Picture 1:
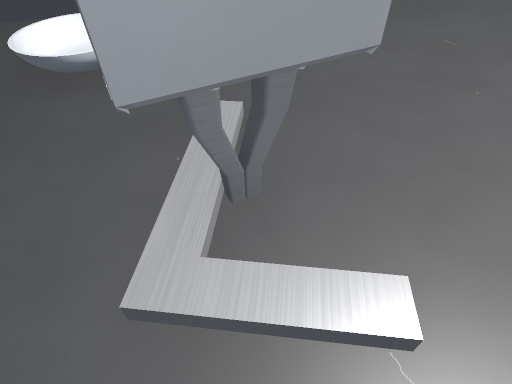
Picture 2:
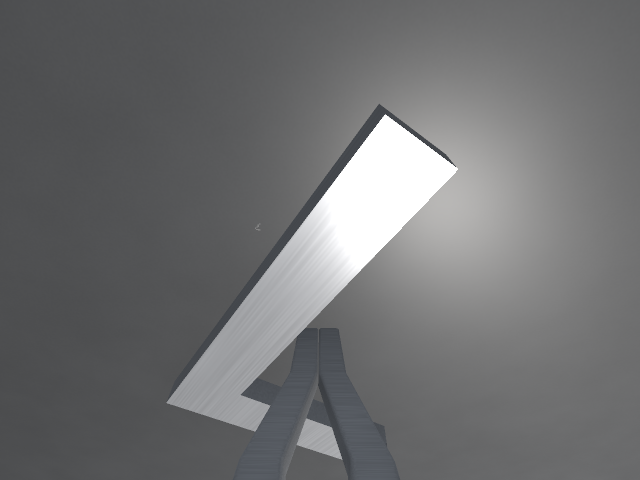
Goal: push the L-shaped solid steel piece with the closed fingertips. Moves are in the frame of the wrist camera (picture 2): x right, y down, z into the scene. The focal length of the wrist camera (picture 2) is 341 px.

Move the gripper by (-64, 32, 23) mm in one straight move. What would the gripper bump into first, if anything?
The L-shaped solid steel piece

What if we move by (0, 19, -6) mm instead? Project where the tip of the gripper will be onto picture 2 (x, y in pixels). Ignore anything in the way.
(318, 389)
